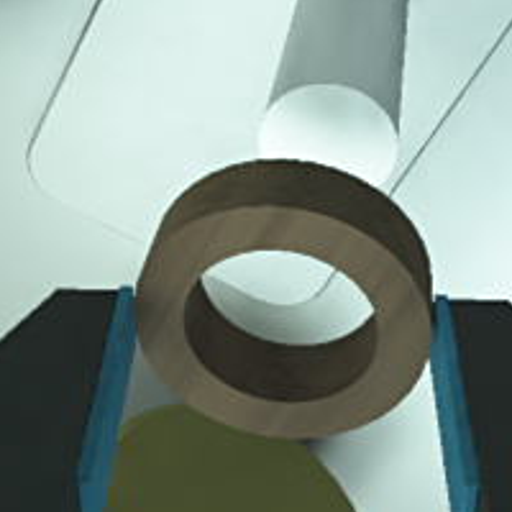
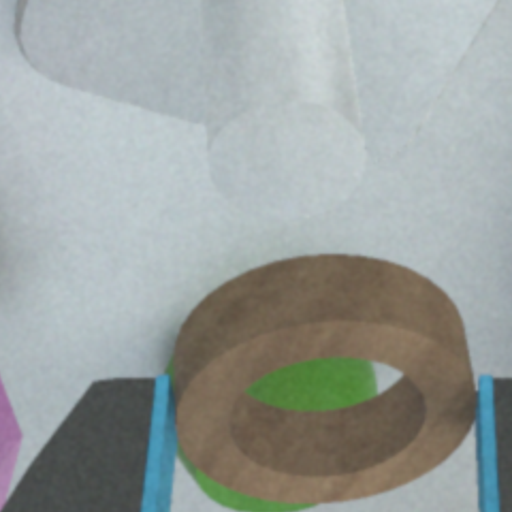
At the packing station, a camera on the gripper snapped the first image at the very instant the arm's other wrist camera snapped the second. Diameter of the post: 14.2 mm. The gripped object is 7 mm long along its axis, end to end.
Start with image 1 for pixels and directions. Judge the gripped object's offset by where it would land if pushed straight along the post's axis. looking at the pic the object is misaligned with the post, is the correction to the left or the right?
to the right
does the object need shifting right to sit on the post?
yes
